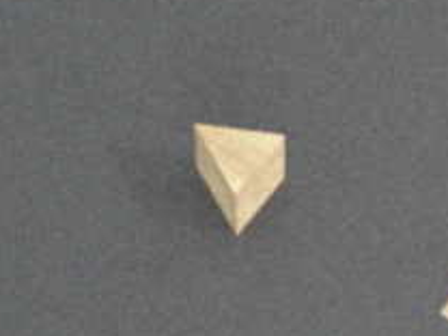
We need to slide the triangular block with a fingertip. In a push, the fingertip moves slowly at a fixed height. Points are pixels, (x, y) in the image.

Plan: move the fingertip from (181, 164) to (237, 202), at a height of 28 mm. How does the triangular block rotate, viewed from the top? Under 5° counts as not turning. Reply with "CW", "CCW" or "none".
CCW
